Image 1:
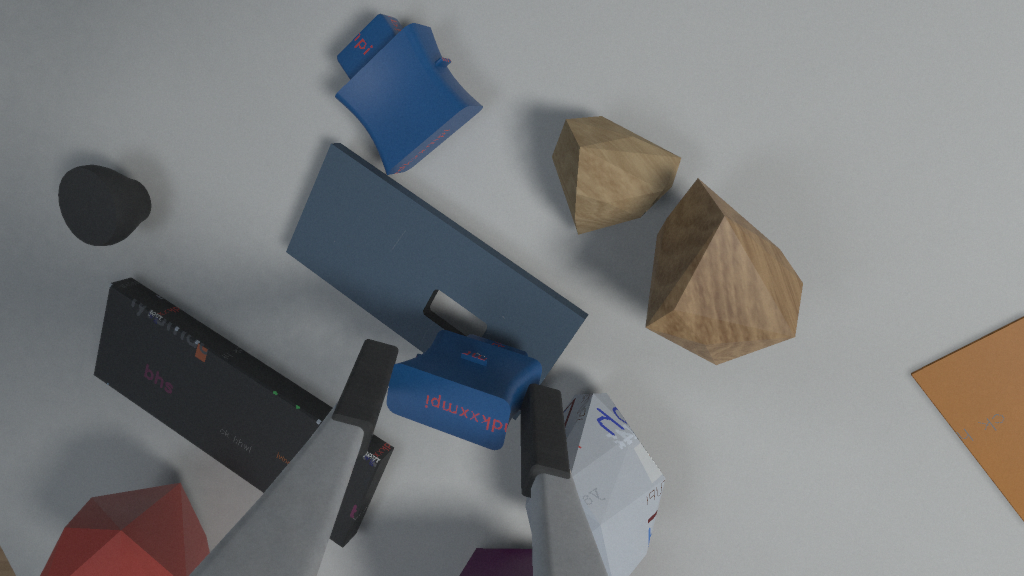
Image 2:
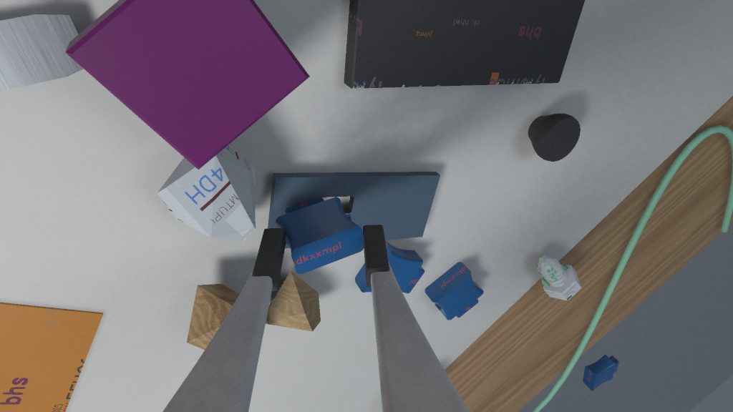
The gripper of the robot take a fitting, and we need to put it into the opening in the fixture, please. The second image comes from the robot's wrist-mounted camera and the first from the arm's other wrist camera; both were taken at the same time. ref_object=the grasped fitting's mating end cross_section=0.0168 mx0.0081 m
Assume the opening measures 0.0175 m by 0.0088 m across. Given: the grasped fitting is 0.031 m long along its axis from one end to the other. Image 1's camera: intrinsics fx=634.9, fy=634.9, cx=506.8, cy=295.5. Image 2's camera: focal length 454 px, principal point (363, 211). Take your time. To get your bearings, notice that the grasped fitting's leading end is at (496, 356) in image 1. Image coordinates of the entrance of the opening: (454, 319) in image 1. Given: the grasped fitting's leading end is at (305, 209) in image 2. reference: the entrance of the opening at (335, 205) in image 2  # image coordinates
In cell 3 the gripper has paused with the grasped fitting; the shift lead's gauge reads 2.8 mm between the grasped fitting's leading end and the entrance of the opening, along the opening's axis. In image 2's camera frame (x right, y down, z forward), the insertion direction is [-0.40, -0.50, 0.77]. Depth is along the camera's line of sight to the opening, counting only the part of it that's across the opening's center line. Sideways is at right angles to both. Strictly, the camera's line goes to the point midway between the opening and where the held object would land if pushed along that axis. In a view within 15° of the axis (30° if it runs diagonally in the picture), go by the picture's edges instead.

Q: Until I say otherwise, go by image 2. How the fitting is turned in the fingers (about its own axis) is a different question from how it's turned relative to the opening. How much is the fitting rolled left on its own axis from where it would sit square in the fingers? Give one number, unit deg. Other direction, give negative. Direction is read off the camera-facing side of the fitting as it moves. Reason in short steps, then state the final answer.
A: Across its tip, its midline runs from (287, 215) to (322, 203)
Square in the fingers, that would run from (286, 213) to (322, 205)
So it's rolled about 7° left
So: 7
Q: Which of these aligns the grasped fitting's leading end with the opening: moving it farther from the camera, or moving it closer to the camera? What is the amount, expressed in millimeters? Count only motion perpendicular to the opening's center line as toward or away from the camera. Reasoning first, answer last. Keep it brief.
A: Image 2: tip at (305, 209), opening at (335, 205)
Image 1: tip at (496, 356), opening at (454, 319)
Let g be the gap along the axis, d the offset away from image 2's camera, and s the offset to the right in image 2
s ≈ -11.9 mm
In image 2 it looks -6.0 mm out along the axis: 0.6 g + 0.8 d + 0.04 s = -6.0
In image 1 it looks -3.2 mm out along the axis: 0.51 g - 0.45 d + 0.73 s = -3.2
Solving: g = 2.8 mm, d = -9.0 mm
So: 9.0 mm farther
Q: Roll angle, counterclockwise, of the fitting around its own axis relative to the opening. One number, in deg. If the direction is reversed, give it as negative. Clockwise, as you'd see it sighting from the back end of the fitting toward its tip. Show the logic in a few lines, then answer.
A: Across its tip, its midline runs from (287, 215) to (322, 203)
Matched to the opening, that would run from (286, 210) to (322, 209)
So it's rolled about 19° counterclockwise
So: 19
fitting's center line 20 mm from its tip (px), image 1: (465, 386)
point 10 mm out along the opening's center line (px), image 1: (438, 330)
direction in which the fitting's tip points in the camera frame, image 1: [0.33, -0.27, 0.90]
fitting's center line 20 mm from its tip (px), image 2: (320, 234)
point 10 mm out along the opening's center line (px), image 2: (343, 216)
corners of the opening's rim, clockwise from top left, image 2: (318, 197), (354, 196), (351, 213), (315, 214)
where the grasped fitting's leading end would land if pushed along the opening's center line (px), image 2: (303, 206)
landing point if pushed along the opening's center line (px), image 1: (499, 352)
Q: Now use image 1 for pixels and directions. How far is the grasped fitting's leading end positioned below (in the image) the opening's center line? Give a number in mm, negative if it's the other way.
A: 7.8
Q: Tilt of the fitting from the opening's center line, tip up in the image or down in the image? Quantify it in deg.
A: 0°
